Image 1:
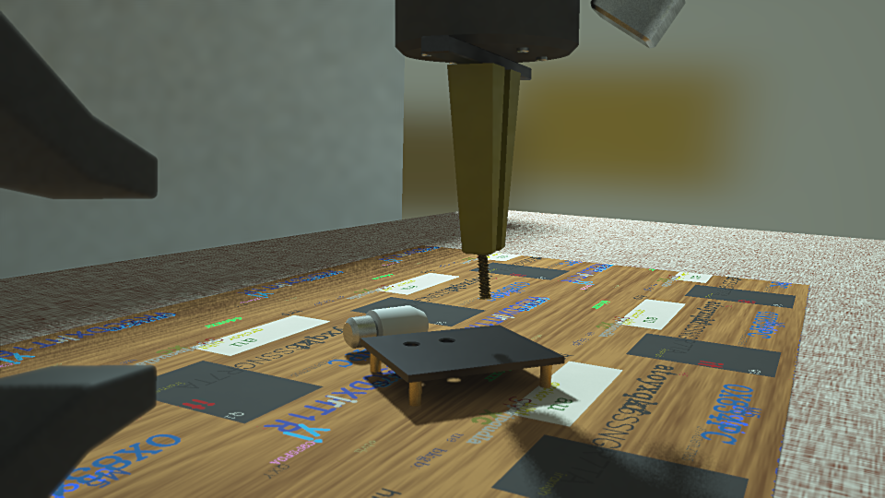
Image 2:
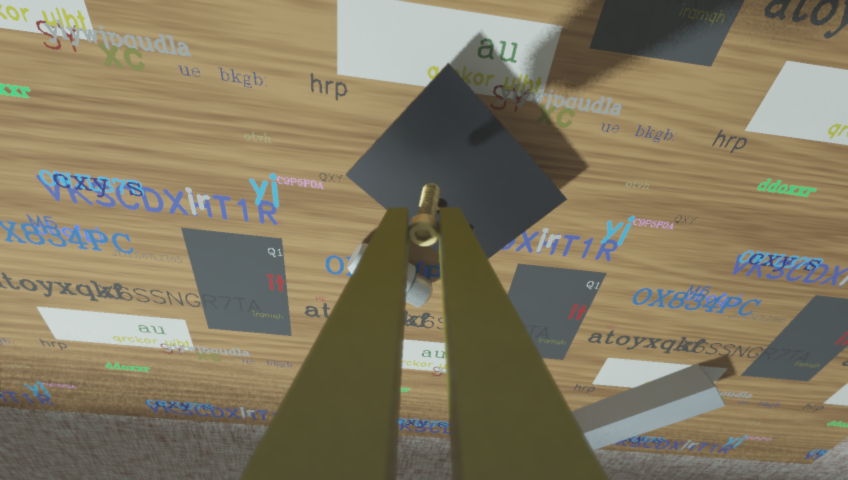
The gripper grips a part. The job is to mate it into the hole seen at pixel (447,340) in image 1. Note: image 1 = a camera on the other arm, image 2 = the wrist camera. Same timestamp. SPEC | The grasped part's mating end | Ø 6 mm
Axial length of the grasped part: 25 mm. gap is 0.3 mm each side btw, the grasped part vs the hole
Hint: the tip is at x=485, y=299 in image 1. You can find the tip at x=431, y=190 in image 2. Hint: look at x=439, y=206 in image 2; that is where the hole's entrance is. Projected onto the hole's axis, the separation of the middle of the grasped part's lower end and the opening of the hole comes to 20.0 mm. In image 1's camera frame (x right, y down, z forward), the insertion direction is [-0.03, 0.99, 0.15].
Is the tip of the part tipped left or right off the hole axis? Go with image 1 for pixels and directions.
Right
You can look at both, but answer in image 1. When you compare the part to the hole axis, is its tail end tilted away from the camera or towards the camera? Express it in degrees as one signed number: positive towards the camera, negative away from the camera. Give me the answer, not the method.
-9
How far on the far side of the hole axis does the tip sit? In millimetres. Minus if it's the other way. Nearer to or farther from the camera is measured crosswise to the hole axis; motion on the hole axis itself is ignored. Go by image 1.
-1
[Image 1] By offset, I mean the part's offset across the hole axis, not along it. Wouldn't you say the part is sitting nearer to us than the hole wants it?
Yes
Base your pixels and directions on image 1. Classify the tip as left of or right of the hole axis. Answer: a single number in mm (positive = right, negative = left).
17
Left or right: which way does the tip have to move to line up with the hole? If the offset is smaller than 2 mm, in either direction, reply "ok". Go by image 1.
Left
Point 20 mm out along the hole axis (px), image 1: x=448, y=297
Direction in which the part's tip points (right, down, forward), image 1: [0.06, 1.00, -0.01]
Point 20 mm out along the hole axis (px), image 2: x=441, y=230
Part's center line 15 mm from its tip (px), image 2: x=426, y=215
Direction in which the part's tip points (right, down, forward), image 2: [0.12, -0.64, 0.76]
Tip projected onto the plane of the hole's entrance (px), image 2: x=430, y=169
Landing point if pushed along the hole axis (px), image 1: x=483, y=342
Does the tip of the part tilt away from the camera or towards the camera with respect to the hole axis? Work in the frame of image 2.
Towards
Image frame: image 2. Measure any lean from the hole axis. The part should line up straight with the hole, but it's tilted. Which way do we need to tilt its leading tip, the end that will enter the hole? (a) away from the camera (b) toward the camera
a
